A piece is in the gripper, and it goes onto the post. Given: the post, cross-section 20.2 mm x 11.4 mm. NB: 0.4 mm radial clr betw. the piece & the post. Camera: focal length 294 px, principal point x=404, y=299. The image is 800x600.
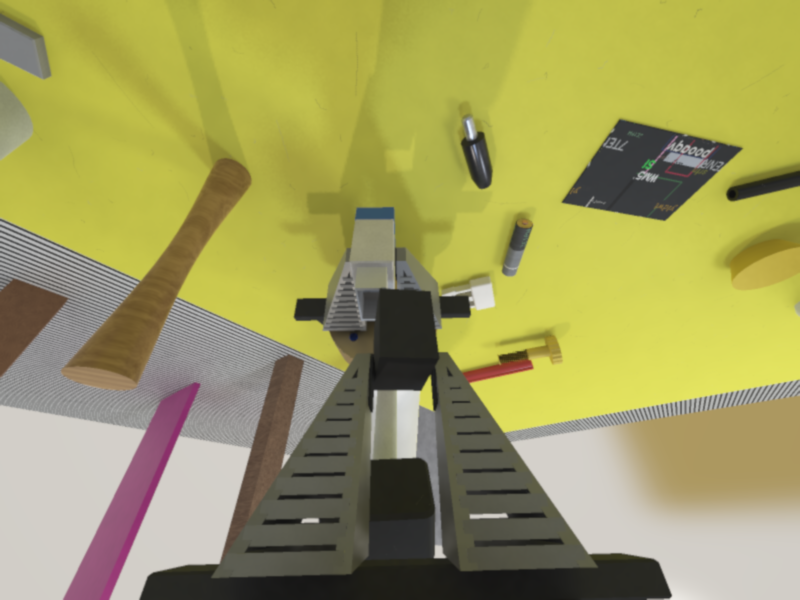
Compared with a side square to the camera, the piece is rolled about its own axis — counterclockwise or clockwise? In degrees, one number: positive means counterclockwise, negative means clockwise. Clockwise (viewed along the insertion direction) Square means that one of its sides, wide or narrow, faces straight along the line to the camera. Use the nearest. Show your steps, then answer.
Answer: Across its leading end, its midline runs from x=376, y=310 to x=422, y=312
Square to the camera, that would run from x=376, y=312 to x=423, y=310
So it's rolled about 10° clockwise
Answer: -10
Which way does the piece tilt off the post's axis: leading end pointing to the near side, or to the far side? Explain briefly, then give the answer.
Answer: If it were straight, the piece would be seen about 53° from end-on
It's seen about 56° from end-on
Its tail end leans 56 - 53 = 3° to the far side, so its leading end points to the near side
Answer: Near side
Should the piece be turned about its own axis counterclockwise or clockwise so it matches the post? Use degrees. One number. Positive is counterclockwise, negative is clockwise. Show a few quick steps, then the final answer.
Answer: Across its leading end, its midline runs from x=376, y=310 to x=422, y=312
Matched to the post, that would run from x=376, y=312 to x=423, y=310
So it's rolled about 9° clockwise
Answer: 9
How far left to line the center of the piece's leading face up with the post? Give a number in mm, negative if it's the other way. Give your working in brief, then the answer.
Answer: Leading end at x=399, y=311, post at x=372, y=305
Gap along the axis ≈ 7.3 mm
Pushed straight on, it lands at x=399, y=295
Its miss has a component of 26.6 px right
Scale that way ≈ 2.63 px/mm
Offset = 26.6 / 2.63 = 10.1 mm
Answer: 10.1
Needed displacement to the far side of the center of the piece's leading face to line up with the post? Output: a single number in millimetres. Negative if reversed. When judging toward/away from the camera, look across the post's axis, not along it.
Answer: 6.1
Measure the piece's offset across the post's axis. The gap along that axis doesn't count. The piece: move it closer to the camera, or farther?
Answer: Farther
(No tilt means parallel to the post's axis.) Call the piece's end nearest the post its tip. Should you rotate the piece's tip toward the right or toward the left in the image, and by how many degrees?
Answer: Toward the right, 2°
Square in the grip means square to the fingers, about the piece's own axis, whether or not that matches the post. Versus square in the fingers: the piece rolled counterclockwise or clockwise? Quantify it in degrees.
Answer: Clockwise, 9°
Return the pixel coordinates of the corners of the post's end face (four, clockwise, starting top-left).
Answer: x=354, y=288, x=386, y=287, x=388, y=320, x=361, y=320
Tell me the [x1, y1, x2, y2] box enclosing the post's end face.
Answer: [354, 287, 388, 320]
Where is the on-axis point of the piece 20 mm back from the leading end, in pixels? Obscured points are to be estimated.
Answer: x=402, y=363
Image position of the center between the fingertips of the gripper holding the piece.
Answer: x=402, y=358
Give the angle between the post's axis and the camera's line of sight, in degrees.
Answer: 51°
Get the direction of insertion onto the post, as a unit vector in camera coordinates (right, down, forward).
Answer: [-0.02, -0.77, 0.64]
